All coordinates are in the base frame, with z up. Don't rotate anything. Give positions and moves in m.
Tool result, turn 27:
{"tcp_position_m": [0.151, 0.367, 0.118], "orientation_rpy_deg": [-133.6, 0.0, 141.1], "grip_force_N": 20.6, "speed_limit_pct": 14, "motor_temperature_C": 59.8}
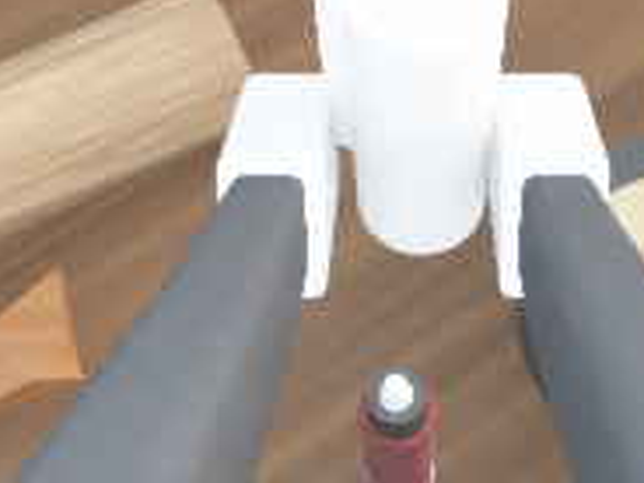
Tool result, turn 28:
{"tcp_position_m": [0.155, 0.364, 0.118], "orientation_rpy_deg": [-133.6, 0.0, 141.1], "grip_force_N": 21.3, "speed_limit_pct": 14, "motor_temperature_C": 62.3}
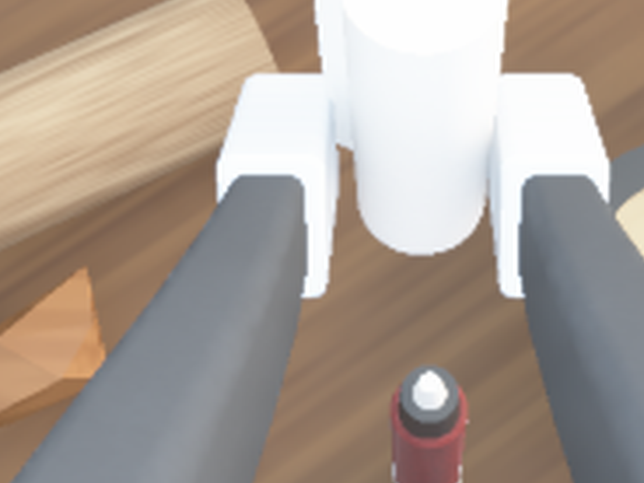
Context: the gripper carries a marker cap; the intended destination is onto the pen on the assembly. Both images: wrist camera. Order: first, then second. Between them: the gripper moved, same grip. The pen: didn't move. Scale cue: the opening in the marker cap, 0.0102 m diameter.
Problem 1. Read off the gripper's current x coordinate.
0.155
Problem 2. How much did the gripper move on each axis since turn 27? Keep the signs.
[0.004, -0.003, 0.000]
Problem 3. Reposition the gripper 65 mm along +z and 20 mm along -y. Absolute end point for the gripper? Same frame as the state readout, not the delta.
[0.155, 0.344, 0.183]
